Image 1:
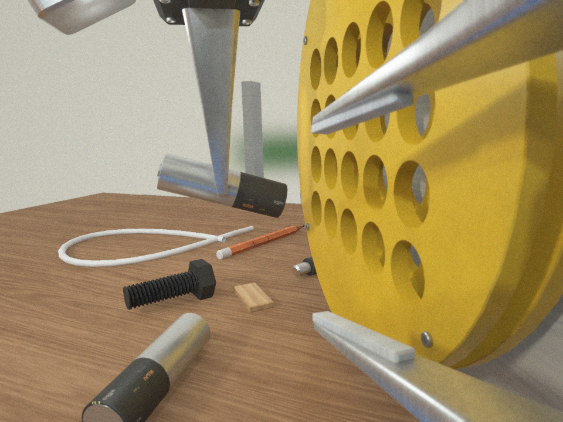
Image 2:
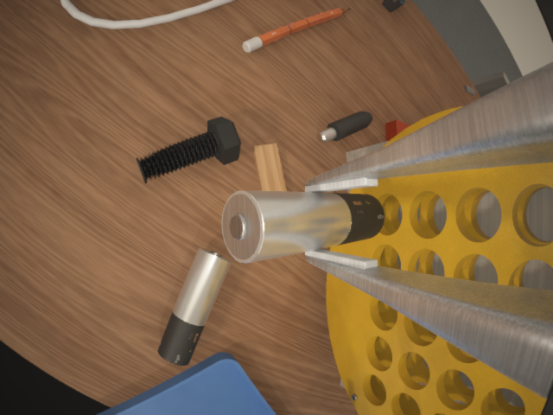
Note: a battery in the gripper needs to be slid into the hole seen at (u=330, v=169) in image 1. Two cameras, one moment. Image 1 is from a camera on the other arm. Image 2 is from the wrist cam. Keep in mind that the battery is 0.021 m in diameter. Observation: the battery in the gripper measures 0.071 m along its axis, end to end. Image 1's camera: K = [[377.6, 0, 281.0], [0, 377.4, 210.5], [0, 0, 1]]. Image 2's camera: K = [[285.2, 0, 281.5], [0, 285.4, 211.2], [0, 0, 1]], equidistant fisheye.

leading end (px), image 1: (281, 200)
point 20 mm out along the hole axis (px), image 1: (293, 171)
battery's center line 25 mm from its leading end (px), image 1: (240, 190)
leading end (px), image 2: (364, 216)
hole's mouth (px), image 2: (425, 272)
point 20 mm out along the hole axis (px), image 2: (398, 278)
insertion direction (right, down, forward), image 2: [0.90, 0.00, 0.43]
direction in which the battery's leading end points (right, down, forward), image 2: [0.72, -0.03, 0.69]
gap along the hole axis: 21.6 mm
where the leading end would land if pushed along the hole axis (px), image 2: (395, 215)
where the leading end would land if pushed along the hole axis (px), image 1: (316, 198)
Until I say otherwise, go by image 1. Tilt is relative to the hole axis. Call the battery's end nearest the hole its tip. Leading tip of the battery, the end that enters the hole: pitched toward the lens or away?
Away
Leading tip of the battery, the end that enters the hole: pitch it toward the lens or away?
Toward the lens
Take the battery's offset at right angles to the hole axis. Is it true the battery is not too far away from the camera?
No
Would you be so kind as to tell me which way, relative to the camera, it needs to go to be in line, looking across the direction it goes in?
Toward the camera
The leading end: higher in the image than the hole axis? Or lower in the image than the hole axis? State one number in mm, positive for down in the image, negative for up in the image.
16.0
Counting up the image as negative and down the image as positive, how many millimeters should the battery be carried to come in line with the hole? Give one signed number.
-16.0 mm
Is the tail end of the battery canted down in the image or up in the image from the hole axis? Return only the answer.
up
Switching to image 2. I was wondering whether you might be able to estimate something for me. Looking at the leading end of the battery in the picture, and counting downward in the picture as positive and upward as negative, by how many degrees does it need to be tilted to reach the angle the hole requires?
+5°
